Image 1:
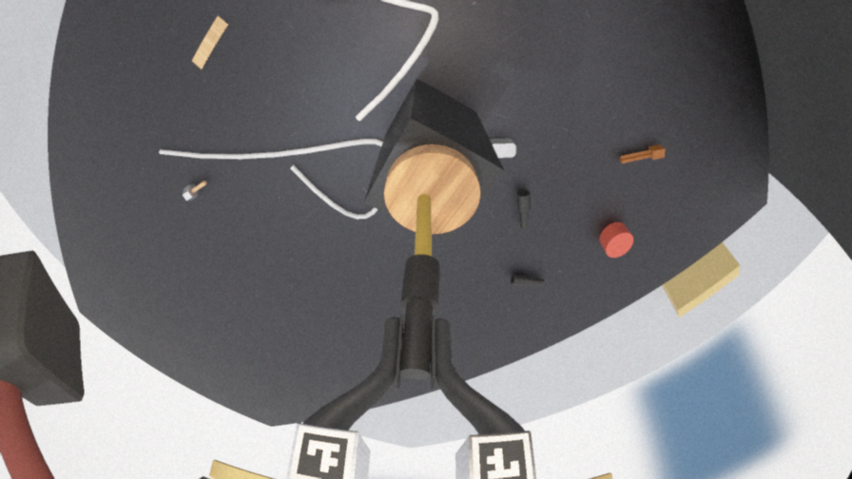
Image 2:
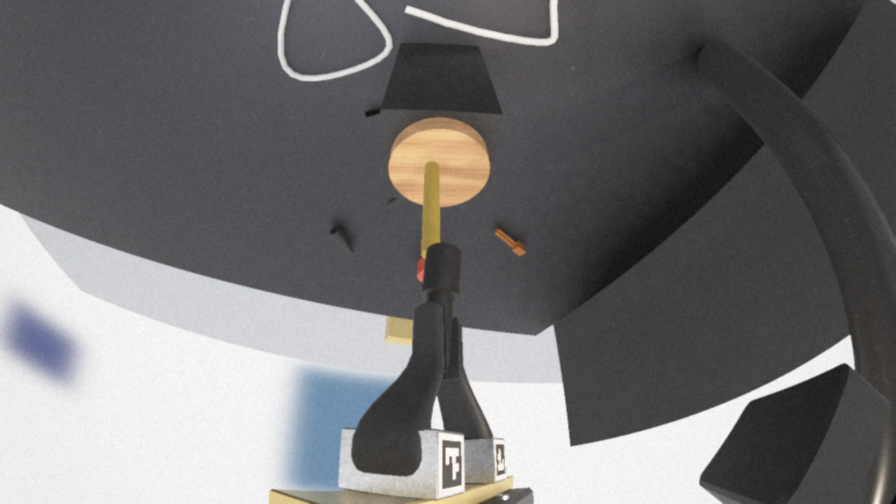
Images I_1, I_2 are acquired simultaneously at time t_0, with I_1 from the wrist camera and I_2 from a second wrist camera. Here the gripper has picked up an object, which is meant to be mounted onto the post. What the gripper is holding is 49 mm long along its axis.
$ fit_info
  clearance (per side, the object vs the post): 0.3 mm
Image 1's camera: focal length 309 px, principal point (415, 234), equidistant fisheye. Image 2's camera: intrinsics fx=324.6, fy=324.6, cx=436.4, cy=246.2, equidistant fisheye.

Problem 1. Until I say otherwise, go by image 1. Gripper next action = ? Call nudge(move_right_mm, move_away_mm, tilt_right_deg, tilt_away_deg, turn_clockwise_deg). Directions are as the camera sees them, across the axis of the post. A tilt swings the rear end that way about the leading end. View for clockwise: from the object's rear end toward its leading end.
nudge(0.2, 6.2, 2, -4, 0)
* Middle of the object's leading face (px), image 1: (422, 265)
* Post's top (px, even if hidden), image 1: (422, 273)
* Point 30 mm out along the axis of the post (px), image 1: (421, 330)
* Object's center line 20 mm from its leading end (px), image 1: (419, 304)
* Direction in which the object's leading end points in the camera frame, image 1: [0.07, -0.68, 0.73]
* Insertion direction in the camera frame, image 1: [0.03, -0.63, 0.77]
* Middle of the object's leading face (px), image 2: (443, 252)
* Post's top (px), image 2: (430, 254)
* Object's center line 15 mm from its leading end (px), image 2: (441, 283)
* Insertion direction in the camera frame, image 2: [0.00, -0.80, 0.61]
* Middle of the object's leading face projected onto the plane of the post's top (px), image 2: (443, 250)
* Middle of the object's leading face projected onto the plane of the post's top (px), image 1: (422, 263)
